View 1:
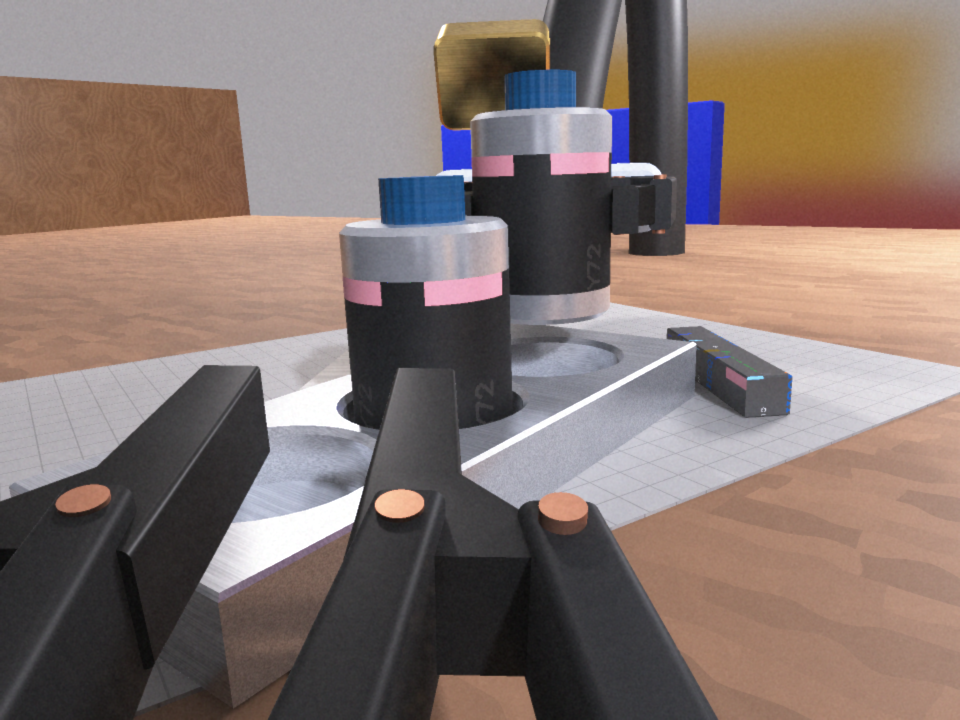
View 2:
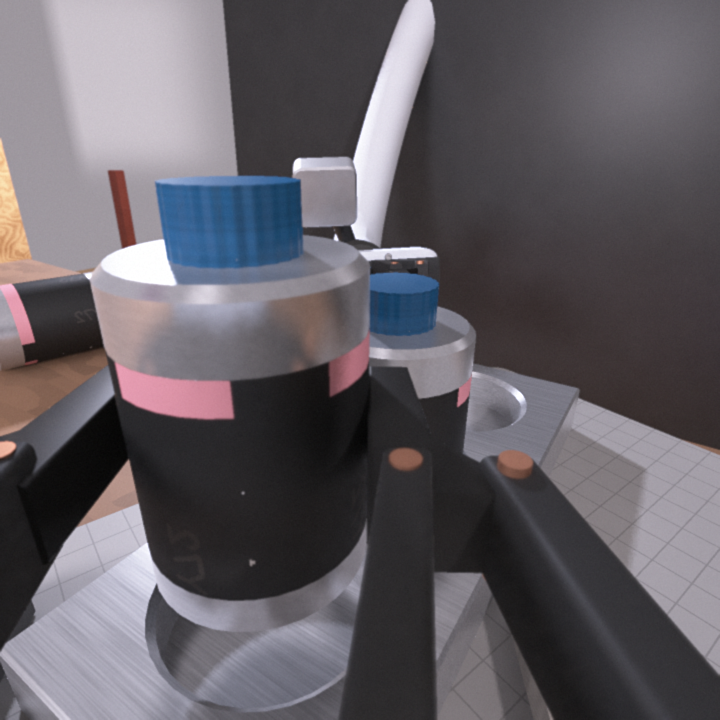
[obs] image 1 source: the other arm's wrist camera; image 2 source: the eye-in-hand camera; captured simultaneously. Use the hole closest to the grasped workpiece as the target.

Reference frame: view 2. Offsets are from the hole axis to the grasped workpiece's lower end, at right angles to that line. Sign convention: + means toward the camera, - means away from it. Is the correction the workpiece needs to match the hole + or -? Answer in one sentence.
The correction is -.
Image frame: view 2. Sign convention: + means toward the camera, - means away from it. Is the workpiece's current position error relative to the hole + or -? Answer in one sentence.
The error is +.
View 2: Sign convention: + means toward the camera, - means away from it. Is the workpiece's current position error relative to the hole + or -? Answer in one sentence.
The error is +.
